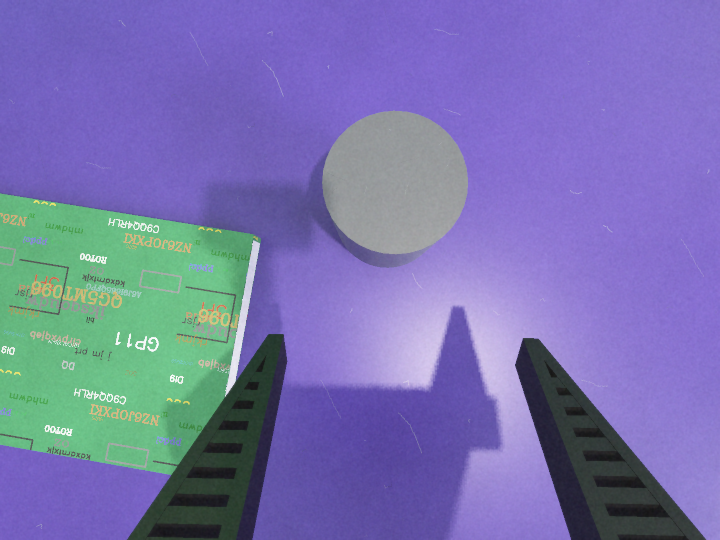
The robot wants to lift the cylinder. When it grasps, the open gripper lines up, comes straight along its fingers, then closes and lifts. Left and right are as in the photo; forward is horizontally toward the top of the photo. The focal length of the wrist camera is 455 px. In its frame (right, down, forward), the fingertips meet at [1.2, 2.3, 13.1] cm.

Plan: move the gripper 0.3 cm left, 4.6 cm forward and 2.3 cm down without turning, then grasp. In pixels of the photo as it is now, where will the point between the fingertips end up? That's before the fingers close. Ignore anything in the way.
[387, 209]

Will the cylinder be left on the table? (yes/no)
no
